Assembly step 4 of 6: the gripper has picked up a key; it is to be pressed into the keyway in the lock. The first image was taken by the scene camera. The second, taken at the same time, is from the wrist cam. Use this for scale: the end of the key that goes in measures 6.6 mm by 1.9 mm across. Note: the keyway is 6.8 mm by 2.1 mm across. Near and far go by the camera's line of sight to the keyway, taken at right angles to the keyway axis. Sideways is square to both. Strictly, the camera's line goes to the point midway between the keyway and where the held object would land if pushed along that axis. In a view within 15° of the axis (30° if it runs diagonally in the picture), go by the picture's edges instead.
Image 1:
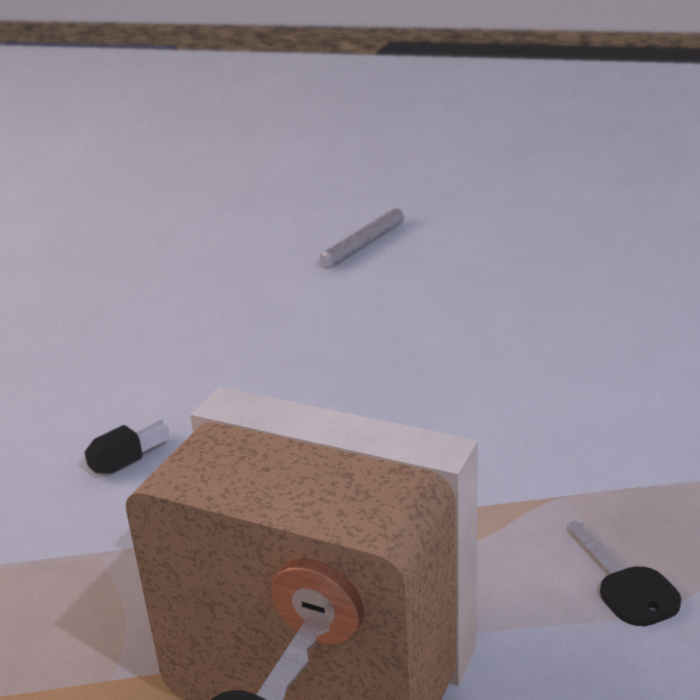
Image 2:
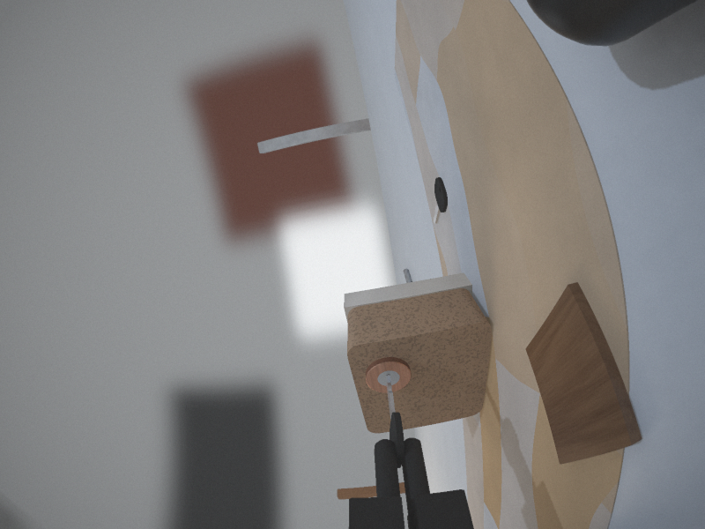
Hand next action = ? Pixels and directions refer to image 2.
Twist the key 11° counterclockwise, as seen from its back end. Move the key 4.2 mm away from the camera. Then slide it straight in.

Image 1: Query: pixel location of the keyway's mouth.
[313, 607]

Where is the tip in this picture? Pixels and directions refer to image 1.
[323, 616]

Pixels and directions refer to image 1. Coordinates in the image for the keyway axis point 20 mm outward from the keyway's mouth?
[277, 660]

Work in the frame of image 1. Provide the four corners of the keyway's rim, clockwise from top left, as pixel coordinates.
[301, 601], [324, 607], [325, 613], [302, 606]

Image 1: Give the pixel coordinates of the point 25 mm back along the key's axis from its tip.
[279, 685]

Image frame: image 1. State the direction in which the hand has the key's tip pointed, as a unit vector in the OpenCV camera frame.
[0.42, -0.47, 0.78]

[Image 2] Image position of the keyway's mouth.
[388, 378]

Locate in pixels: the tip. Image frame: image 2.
[387, 376]

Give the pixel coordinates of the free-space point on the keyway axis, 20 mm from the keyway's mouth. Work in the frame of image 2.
[392, 405]

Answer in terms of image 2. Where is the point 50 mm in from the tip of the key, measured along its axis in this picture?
[397, 452]

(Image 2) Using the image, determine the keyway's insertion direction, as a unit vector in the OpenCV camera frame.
[-0.01, -0.43, 0.90]

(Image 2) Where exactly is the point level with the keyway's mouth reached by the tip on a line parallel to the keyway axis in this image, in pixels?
[387, 373]

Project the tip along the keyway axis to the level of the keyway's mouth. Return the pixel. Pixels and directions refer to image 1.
[327, 610]

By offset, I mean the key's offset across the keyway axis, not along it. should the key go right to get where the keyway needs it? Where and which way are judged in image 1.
no

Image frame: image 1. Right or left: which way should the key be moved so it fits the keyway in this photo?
left

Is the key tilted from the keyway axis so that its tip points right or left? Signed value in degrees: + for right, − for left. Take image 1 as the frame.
0
